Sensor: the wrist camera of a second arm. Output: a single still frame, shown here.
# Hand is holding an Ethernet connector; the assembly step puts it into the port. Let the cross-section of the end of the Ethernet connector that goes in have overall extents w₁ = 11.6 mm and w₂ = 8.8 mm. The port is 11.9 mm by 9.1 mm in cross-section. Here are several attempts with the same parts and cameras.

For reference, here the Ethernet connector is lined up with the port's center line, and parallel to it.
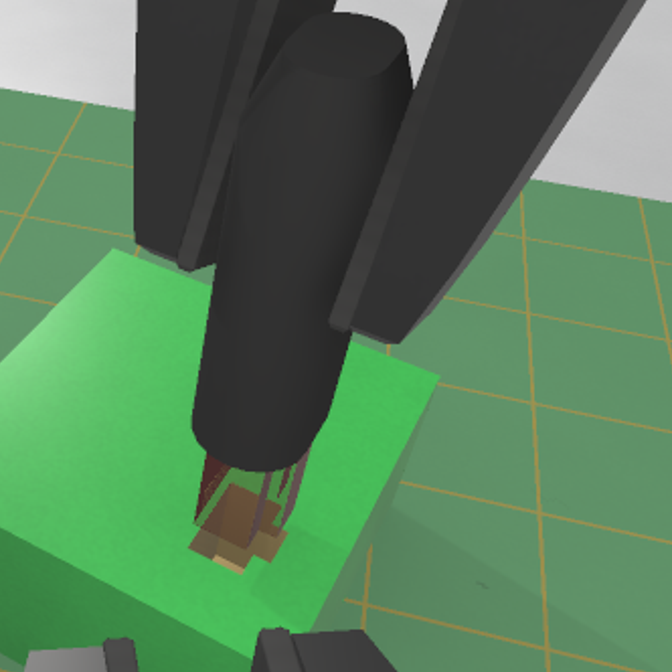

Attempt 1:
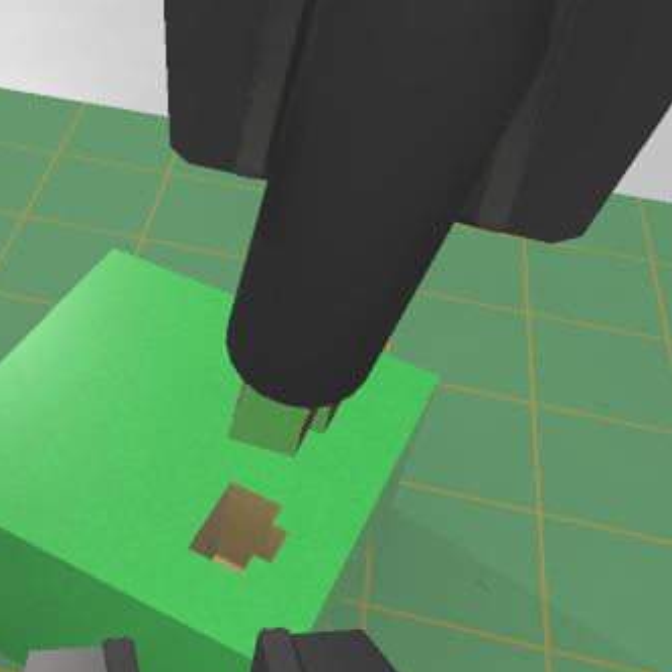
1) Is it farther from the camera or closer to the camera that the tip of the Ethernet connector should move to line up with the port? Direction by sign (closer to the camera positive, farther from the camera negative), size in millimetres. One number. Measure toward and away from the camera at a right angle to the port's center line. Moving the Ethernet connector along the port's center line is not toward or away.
-4.2
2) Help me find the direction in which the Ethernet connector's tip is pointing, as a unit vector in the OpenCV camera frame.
[-0.01, 0.47, 0.88]
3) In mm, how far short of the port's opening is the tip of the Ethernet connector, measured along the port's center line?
26.1 mm
